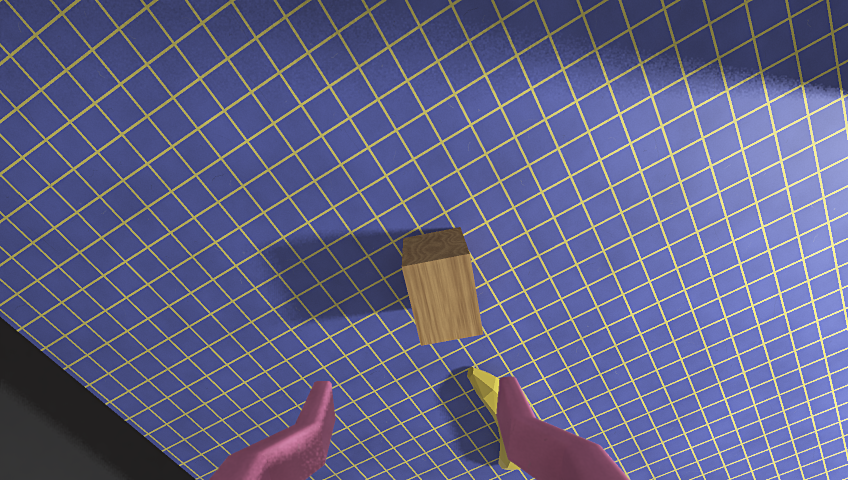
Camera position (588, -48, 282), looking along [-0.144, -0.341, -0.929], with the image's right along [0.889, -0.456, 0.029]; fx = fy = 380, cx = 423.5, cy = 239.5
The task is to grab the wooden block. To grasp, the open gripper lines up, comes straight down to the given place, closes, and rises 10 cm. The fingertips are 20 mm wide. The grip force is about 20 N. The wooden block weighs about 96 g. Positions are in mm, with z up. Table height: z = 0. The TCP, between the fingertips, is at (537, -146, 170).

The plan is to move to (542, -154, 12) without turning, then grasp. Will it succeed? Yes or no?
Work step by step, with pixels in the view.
Open fingertips: (384, 250) and (465, 249)
Their height above the table: 12 mm
Way in: a finger hits the wooden block at (475, 285).
Answer: No
